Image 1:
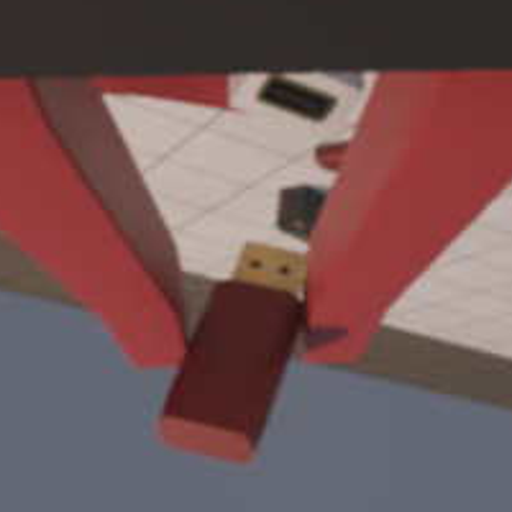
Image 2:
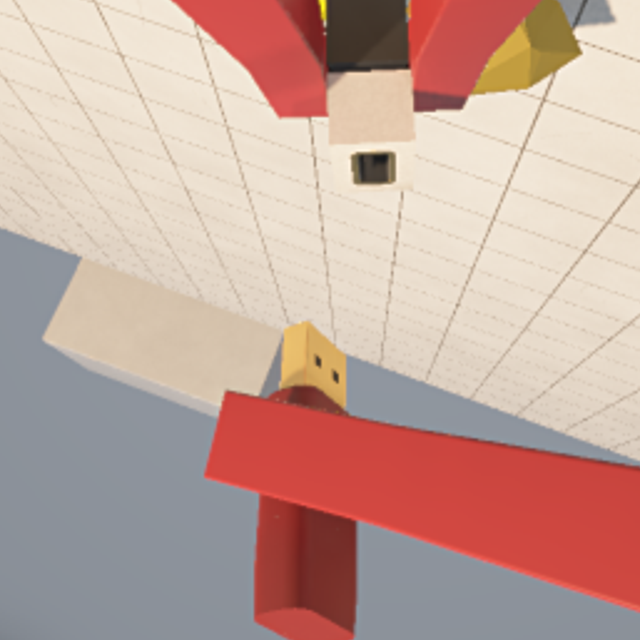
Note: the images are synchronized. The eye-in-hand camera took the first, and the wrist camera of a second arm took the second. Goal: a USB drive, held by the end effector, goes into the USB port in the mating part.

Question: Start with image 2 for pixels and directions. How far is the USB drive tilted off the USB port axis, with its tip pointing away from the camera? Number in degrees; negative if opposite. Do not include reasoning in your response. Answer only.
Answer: 19

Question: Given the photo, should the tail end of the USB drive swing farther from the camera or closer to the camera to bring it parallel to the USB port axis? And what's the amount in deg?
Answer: Farther, 19°

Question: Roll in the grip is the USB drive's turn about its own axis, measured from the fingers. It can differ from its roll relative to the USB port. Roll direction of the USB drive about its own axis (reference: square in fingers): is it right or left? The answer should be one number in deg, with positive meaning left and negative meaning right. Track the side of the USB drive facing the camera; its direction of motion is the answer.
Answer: -1

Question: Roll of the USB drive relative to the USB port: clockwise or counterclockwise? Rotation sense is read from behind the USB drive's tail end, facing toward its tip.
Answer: Counterclockwise

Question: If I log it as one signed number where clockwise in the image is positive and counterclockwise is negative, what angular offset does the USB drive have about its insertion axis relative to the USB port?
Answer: -27°

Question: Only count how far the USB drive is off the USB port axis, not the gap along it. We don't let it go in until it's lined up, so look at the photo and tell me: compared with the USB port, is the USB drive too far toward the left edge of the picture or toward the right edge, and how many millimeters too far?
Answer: Toward the left edge, 10.6 mm

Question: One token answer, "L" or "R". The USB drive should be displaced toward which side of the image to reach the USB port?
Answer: R
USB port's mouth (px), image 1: (297, 99)
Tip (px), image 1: (278, 254)
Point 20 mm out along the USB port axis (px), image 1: (303, 180)
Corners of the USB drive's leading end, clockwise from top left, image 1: (246, 238), (310, 252), (309, 270), (246, 257)
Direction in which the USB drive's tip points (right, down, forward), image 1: [0.25, -0.78, 0.58]
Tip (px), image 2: (315, 341)
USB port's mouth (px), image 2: (373, 168)
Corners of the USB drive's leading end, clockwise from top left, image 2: (283, 327), (308, 319), (346, 355), (323, 362)
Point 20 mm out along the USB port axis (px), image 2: (379, 282)
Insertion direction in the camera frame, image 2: [-0.06, -0.92, 0.39]
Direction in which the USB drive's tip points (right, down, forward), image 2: [-0.03, -0.73, 0.68]
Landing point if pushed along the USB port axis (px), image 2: (311, 171)
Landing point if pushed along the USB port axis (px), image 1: (271, 136)
